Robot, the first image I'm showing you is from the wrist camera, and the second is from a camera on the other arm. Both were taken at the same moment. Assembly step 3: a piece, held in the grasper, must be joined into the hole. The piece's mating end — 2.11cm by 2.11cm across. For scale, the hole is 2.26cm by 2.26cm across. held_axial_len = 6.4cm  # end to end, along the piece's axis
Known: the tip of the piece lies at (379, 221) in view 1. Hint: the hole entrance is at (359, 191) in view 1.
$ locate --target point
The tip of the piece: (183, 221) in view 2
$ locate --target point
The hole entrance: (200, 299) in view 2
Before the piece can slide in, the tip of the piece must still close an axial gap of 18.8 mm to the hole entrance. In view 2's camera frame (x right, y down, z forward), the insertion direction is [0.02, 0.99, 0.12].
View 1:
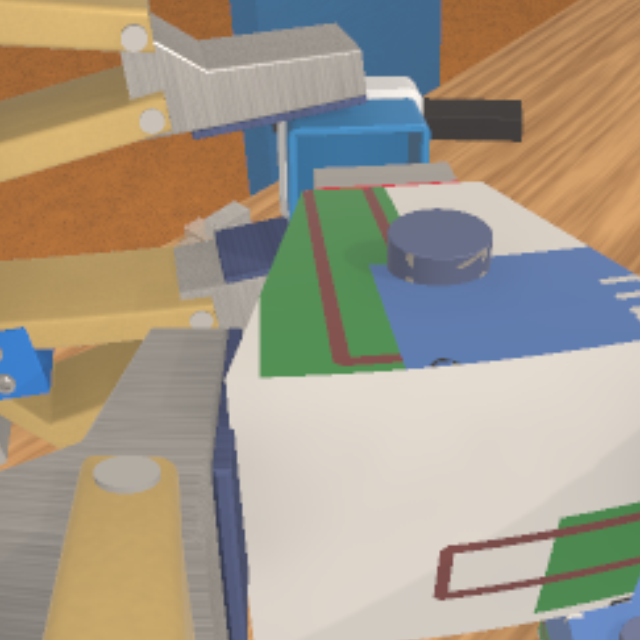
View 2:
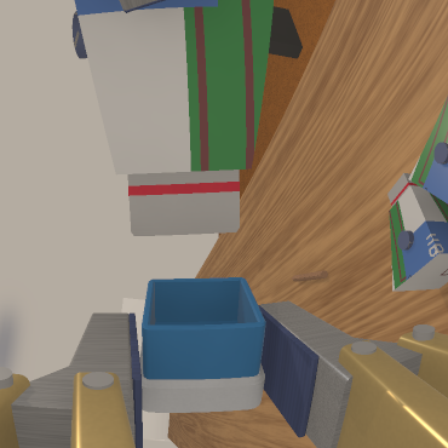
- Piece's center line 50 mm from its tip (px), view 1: (441, 429)
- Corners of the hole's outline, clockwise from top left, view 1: (297, 138), (421, 133), (416, 239), (299, 245)
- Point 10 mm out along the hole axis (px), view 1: (365, 217)
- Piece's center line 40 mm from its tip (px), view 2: (175, 39)
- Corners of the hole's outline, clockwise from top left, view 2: (154, 280), (240, 279), (258, 321), (149, 324)
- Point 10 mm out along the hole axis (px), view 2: (201, 260)
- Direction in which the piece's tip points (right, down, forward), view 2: [0.05, 0.99, 0.11]
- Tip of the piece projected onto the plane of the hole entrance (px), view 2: (183, 298)
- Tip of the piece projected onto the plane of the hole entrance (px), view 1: (364, 171)
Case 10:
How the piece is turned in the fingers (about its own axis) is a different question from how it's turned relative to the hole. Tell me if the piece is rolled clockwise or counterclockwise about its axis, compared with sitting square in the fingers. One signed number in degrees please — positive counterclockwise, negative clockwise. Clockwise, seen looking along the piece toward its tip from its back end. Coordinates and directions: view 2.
0
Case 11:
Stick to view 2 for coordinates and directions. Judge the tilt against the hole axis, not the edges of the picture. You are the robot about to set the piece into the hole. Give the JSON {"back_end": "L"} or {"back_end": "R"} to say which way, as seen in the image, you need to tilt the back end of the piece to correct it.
{"back_end": "R"}
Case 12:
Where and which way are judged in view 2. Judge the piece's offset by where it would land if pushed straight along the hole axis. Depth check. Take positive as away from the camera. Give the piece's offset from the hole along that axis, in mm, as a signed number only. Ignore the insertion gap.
+0.8
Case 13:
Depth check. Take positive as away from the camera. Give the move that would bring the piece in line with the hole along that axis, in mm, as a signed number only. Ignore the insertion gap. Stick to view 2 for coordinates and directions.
-0.8
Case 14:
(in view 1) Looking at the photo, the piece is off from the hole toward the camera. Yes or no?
Yes
